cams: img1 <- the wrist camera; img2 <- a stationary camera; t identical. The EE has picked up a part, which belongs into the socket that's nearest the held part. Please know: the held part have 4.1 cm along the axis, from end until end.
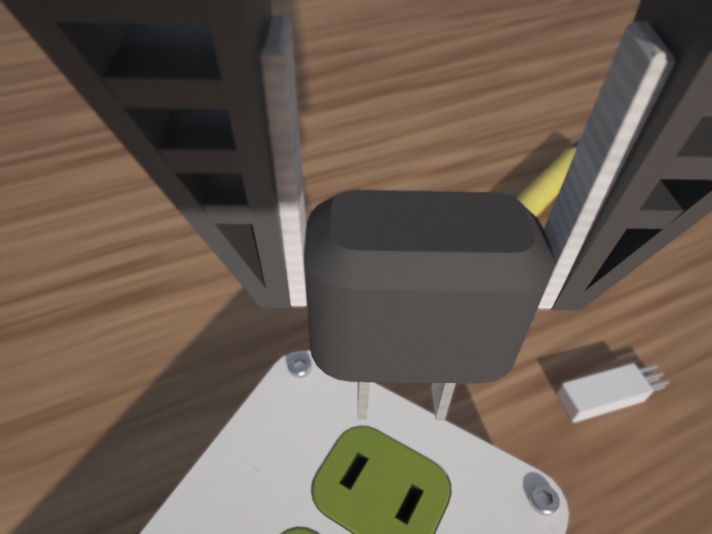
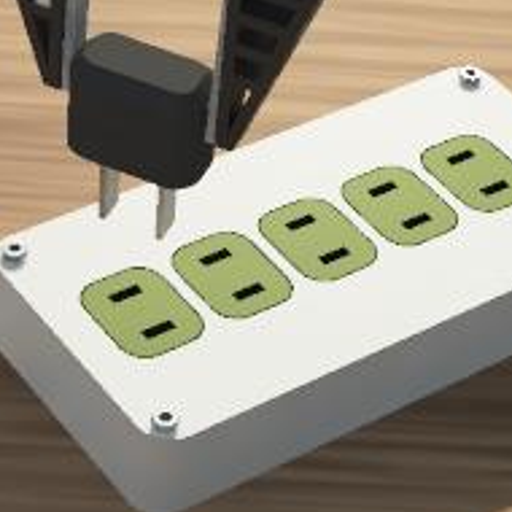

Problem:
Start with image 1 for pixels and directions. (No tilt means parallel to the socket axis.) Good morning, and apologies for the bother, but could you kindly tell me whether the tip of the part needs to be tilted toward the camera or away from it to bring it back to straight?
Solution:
Away
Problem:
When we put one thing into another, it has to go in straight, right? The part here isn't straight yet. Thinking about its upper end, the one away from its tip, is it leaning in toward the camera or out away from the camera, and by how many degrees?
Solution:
Out away from the camera, 3 degrees.
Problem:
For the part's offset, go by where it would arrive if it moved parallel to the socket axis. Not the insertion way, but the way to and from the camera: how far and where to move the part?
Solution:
4.3 mm closer to the camera
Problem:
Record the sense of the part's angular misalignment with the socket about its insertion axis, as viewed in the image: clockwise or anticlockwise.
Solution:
anticlockwise
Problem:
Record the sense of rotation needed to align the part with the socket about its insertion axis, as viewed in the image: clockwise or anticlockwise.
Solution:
clockwise
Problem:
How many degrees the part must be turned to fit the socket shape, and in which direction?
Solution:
31° clockwise
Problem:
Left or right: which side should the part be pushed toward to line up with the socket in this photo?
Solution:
left
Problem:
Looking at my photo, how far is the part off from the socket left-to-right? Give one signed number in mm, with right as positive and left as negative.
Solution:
+0.7 mm
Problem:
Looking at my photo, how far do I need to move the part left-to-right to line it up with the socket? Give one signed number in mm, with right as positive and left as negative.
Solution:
-0.7 mm
